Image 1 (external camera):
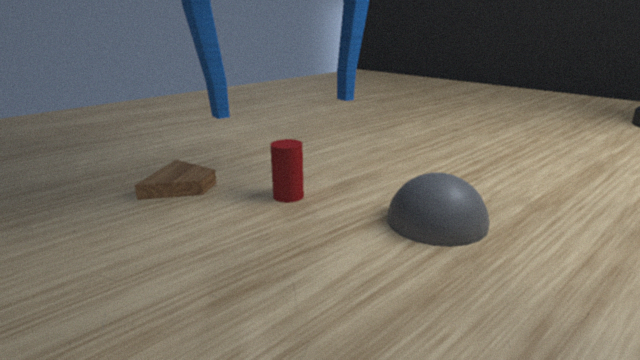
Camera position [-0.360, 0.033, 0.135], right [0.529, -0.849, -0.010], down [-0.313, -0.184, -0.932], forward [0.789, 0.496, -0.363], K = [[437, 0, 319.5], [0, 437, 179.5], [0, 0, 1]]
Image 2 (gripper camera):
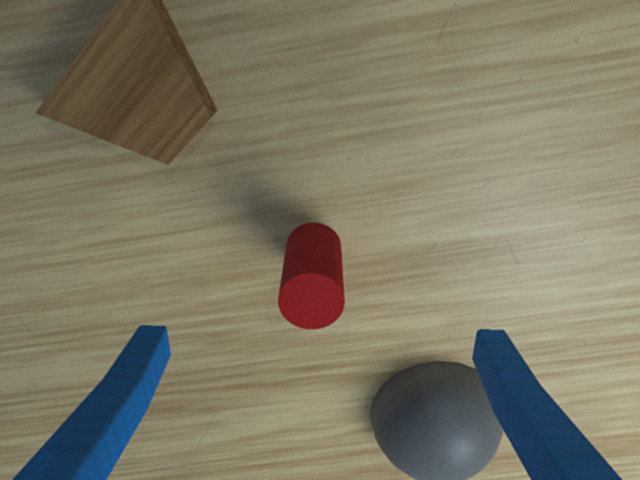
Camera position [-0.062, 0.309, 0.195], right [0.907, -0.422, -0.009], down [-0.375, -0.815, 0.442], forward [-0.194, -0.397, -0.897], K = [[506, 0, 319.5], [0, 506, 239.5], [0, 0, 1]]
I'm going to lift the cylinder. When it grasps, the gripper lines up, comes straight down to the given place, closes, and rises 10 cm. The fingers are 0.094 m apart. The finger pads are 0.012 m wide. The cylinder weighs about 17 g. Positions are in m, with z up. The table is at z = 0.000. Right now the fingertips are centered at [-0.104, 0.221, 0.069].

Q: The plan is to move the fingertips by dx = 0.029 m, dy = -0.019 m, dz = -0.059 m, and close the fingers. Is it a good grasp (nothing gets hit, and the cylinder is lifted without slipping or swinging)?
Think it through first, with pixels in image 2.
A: Open fingertips: [292, 263] and [517, 266]
Their height above the table: 0.010 m
Way in: a finger hits the cylinder at [287, 319].
Answer: No.
